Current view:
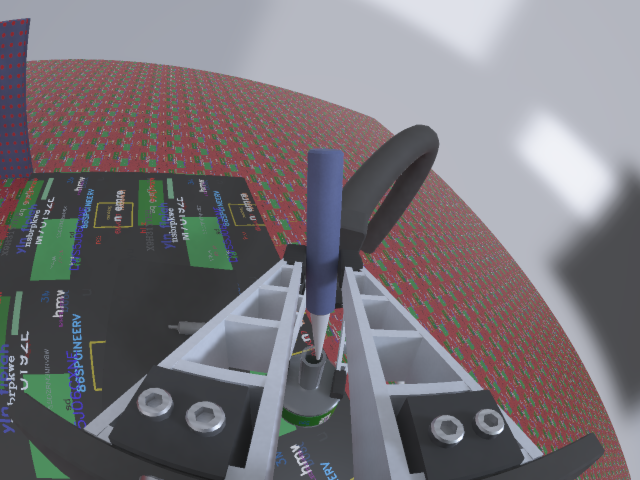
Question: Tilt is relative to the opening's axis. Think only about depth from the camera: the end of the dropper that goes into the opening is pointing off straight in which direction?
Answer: Toward the camera

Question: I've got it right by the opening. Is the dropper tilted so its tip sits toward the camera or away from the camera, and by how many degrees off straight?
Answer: Tip toward the camera, 13°

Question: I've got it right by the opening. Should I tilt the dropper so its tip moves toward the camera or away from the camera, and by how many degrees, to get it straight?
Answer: Tip away from the camera, 13°

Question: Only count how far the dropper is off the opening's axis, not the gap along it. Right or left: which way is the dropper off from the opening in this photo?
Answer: It's off to the right.

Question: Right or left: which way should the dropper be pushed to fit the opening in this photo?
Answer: It should be pushed to the left.

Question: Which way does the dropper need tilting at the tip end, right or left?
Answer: Left

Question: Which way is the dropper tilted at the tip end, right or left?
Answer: Right

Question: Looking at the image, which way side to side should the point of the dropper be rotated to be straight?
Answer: Left

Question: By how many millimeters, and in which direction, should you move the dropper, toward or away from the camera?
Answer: 8 mm away from the camera

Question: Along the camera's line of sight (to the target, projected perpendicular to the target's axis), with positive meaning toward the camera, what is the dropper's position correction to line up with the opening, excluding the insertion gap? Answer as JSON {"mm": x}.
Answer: {"mm": -8}
